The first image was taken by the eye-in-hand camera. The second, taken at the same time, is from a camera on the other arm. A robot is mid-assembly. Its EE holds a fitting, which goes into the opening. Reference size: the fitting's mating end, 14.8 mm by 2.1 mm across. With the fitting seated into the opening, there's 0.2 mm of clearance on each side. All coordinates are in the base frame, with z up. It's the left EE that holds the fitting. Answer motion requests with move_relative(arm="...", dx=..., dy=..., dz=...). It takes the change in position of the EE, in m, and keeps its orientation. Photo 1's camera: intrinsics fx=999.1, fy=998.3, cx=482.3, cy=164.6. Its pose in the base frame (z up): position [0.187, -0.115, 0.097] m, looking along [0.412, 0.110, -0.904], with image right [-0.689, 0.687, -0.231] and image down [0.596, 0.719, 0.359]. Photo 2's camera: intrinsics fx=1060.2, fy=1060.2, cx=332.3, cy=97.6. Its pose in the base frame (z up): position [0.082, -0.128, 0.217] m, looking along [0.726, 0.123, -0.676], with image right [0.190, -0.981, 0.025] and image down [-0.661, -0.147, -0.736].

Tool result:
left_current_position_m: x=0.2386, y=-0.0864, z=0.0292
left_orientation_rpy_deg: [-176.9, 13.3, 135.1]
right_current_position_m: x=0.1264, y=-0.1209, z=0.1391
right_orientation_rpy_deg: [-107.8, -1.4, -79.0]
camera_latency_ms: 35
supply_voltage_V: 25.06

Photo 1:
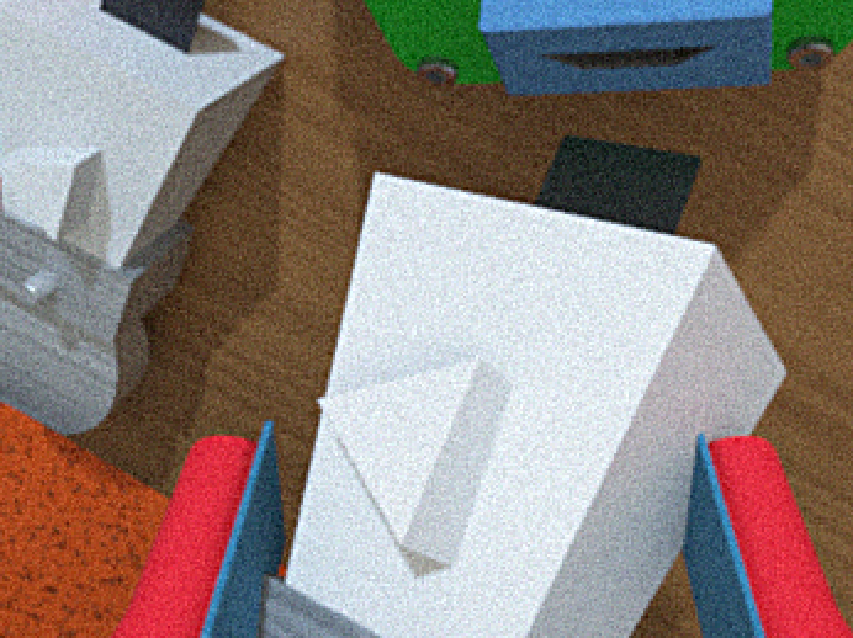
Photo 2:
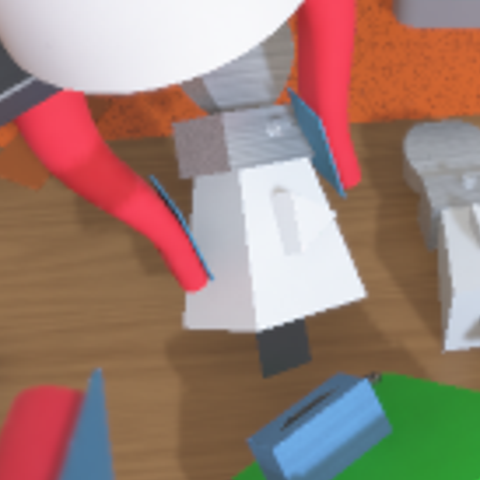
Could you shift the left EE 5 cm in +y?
move_relative(arm="left", dx=0.0000, dy=0.0500, dz=0.0000)
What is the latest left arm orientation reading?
[-176.9, 13.3, 135.1]
